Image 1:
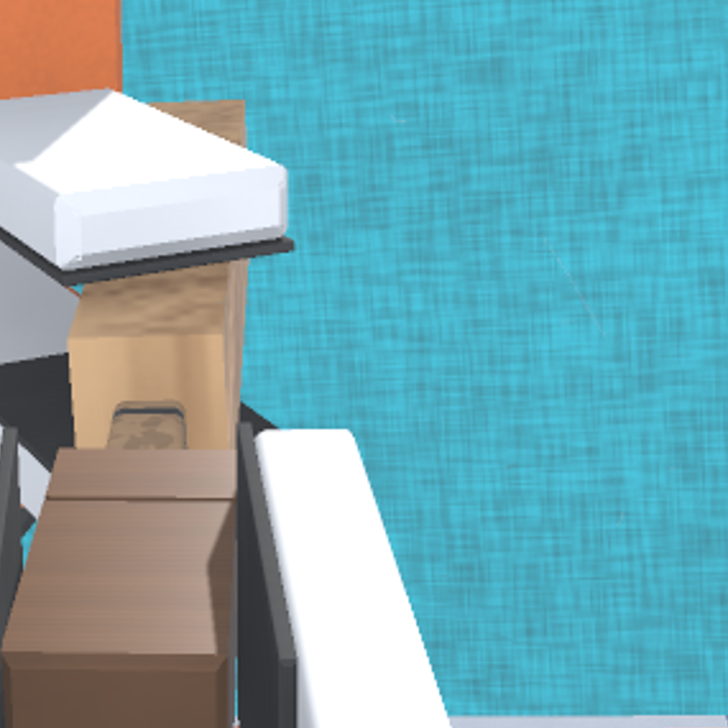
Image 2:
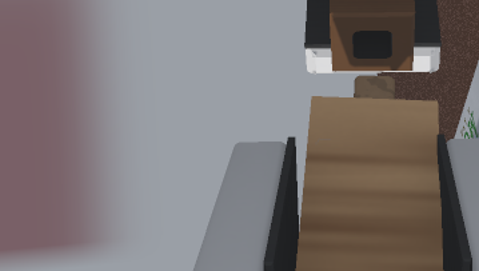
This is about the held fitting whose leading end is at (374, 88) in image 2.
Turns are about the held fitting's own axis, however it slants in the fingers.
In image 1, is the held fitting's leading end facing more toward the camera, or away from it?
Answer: toward
